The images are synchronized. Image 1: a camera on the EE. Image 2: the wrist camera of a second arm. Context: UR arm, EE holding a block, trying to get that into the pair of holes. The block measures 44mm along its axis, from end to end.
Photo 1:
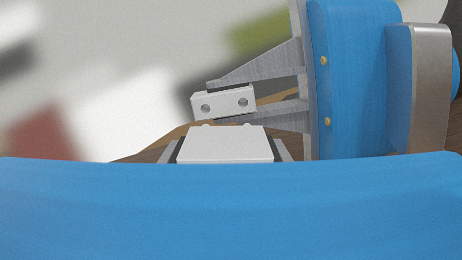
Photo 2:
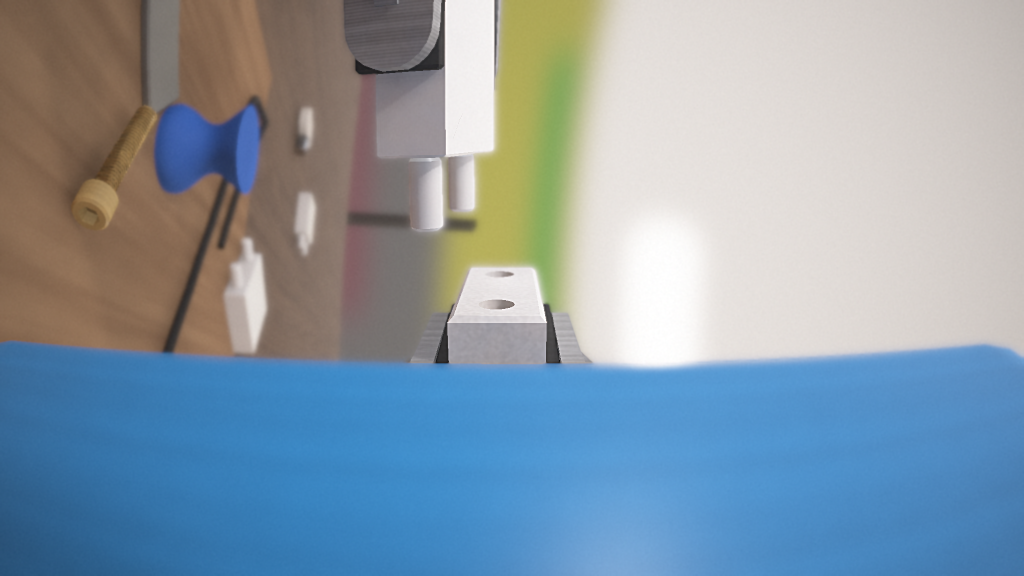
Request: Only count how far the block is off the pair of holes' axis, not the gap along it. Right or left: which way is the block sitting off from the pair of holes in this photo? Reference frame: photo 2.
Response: left
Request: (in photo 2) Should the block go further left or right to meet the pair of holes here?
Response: right
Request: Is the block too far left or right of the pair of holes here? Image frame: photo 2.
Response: left
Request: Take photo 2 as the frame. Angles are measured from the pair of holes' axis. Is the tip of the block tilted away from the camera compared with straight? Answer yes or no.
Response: yes
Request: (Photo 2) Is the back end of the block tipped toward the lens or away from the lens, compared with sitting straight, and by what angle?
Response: Toward the lens, 1.9°
